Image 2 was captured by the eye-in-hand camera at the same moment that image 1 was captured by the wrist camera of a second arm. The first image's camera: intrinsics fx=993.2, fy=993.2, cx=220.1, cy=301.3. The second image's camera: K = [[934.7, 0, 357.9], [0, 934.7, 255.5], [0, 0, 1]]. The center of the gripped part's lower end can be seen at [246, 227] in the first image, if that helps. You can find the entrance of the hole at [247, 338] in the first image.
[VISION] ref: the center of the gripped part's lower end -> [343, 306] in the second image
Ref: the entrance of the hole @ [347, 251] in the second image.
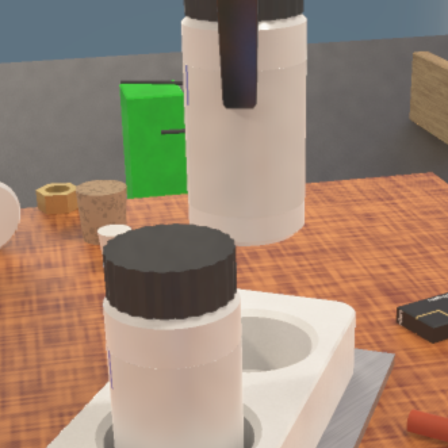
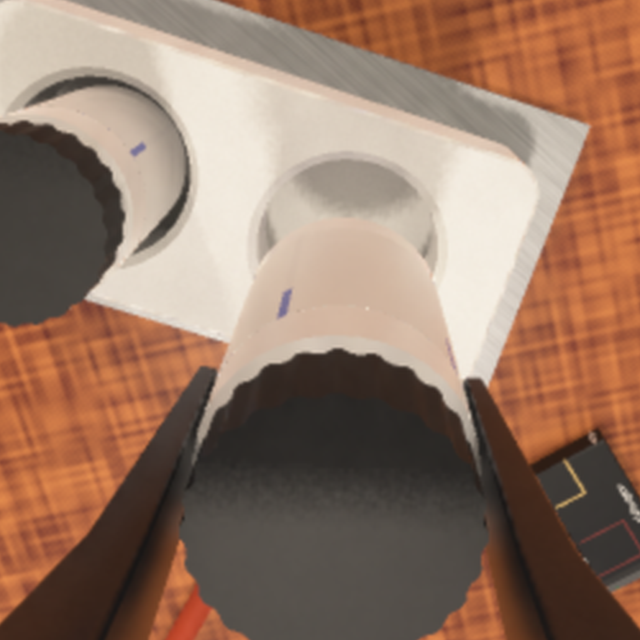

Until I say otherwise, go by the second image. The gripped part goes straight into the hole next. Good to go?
Yes. It's lined up and straight, so guide it straight in.
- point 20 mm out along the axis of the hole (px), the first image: [246, 279]
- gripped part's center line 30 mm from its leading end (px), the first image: [245, 128]
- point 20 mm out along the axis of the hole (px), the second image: [345, 278]
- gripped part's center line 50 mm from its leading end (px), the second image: [338, 432]
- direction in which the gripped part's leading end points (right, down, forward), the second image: [0.00, -0.27, 0.96]
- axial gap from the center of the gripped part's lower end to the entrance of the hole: 36.9 mm
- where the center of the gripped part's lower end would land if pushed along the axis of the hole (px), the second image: [346, 252]
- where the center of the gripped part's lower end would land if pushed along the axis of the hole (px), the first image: [248, 338]
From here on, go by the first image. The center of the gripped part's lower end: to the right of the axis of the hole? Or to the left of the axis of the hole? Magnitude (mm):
right, 0.2 mm
